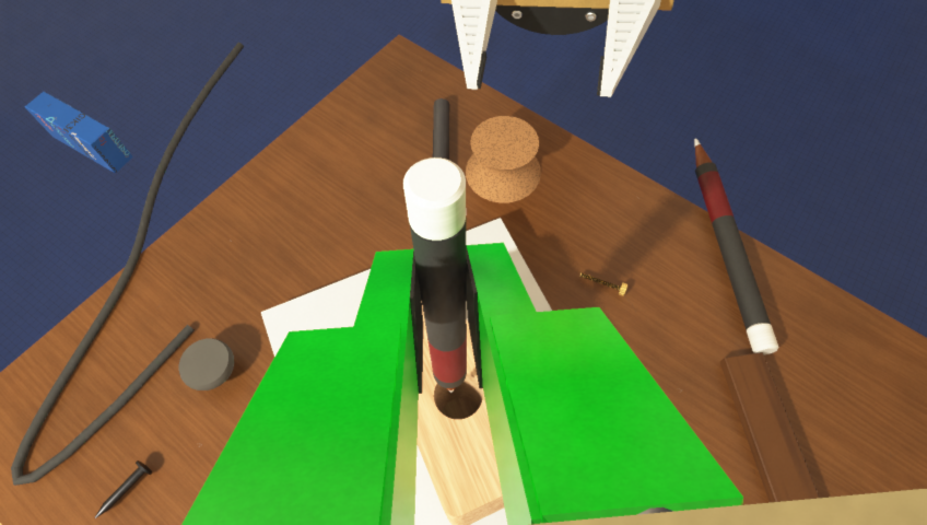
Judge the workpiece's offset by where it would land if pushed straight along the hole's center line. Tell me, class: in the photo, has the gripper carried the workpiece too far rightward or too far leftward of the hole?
It has carried it too far leftward.
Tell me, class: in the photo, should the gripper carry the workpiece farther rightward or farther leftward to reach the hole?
It should carry it farther rightward.
